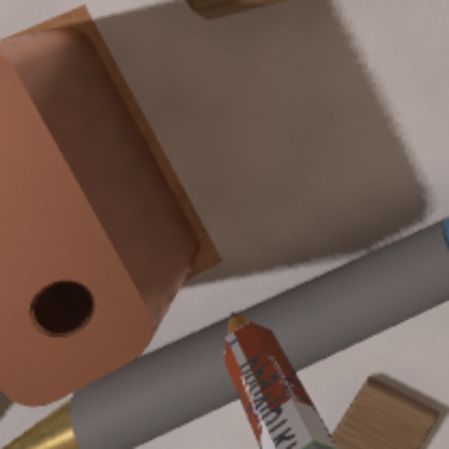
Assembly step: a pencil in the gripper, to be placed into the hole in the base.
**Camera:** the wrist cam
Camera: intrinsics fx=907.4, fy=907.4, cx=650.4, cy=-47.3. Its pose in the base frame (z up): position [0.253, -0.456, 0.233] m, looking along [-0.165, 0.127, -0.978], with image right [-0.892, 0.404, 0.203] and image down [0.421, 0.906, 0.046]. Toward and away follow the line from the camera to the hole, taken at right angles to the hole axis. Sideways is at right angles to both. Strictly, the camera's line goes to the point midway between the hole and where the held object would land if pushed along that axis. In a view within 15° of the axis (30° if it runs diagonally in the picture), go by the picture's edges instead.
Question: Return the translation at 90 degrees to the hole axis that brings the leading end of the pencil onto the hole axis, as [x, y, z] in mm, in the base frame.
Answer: [25.0, -15.0, 2.8]
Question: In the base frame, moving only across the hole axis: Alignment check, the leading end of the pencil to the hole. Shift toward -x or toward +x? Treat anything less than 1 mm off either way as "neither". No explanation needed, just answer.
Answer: +x
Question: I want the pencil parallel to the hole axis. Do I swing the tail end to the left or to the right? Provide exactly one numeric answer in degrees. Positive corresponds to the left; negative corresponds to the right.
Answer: 14
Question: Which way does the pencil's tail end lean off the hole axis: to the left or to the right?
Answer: right
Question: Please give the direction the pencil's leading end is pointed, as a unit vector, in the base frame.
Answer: [0.35, -0.13, -0.93]
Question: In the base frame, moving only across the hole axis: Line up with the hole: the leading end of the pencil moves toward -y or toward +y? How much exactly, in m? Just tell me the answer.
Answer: 0.0150 m -y
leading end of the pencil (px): (232, 314)
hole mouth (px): (62, 308)
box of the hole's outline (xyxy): [32, 283, 91, 334]
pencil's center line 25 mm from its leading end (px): (258, 365)
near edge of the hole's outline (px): (77, 285)
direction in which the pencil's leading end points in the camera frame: [-0.55, -0.01, 0.83]
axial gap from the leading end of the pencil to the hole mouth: 0.0041 m
